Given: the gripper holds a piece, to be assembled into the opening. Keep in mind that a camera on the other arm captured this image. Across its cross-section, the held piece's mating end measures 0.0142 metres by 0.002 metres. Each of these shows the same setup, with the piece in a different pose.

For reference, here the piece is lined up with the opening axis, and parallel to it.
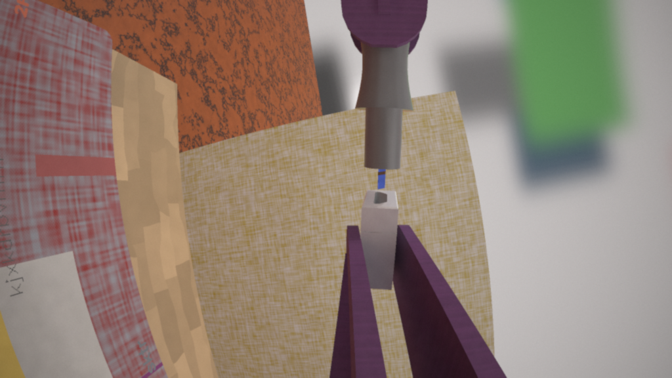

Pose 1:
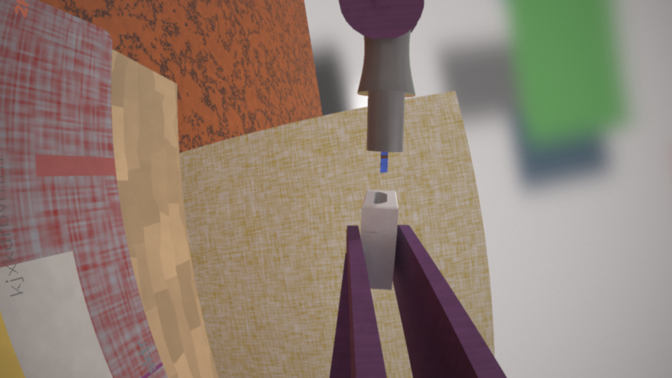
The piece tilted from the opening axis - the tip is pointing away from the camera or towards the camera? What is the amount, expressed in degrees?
0 deg
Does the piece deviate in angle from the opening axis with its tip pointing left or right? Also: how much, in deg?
0 deg
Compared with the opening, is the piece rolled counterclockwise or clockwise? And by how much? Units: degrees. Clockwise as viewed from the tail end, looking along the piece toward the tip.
0 deg
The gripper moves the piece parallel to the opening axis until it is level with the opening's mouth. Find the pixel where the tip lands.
[382, 197]
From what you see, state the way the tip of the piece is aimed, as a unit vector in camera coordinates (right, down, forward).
[-0.02, 0.98, 0.19]

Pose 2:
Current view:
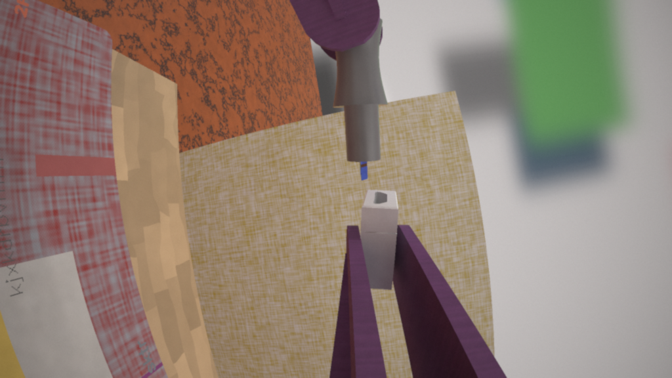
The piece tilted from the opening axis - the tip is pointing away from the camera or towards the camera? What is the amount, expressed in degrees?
Away, 2 deg
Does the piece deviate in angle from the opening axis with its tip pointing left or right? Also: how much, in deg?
Right, 4 deg
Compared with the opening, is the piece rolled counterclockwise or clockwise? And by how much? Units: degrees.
Counterclockwise, 6 deg
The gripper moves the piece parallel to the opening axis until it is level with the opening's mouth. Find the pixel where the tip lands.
[363, 192]
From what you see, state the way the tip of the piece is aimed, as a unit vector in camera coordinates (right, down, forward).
[0.06, 0.97, 0.22]

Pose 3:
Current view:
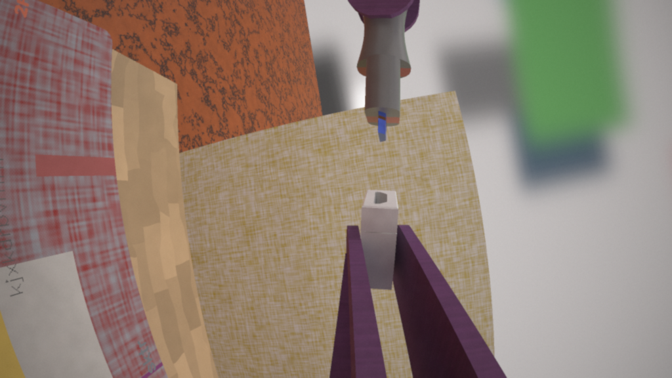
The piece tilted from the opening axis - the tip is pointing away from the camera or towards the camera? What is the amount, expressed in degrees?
Towards, 14 deg
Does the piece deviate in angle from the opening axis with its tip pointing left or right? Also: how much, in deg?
0 deg
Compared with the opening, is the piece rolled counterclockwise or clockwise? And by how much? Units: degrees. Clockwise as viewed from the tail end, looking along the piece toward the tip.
Clockwise, 2 deg
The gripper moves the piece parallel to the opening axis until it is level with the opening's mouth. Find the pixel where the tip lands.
[379, 196]
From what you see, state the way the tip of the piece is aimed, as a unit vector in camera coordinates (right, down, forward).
[-0.06, 1.00, -0.04]

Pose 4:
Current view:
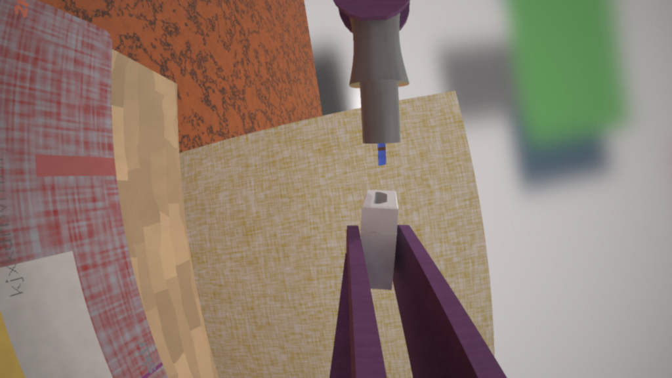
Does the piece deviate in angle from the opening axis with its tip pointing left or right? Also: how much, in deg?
Right, 4 deg
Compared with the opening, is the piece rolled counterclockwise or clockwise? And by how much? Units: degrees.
0 deg
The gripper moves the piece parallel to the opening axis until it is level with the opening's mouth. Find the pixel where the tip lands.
[380, 199]
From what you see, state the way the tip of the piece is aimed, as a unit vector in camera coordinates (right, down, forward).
[0.05, 0.98, 0.19]
